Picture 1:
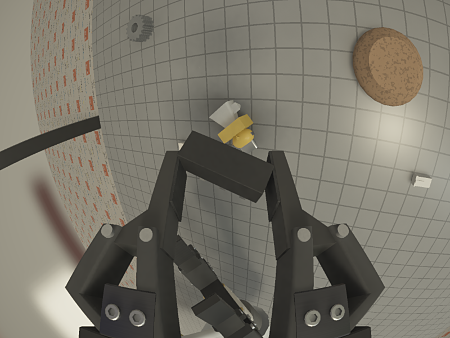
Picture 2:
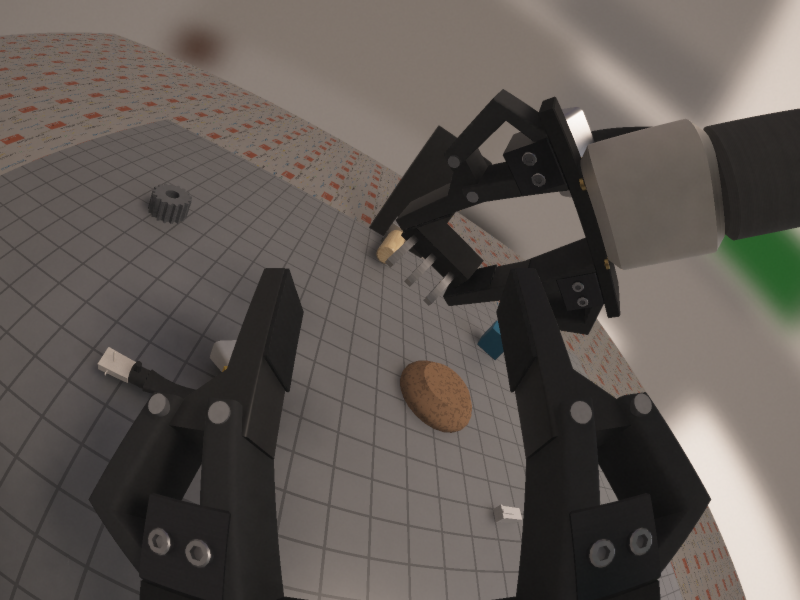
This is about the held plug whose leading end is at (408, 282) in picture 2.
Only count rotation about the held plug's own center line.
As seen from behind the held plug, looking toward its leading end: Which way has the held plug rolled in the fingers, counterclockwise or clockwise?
clockwise
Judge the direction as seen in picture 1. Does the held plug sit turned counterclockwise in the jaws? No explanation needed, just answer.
no
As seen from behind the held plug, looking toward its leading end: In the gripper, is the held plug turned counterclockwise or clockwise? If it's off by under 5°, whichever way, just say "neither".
clockwise
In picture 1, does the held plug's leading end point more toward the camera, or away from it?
away
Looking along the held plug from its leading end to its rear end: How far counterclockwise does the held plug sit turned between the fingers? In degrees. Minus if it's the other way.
+25
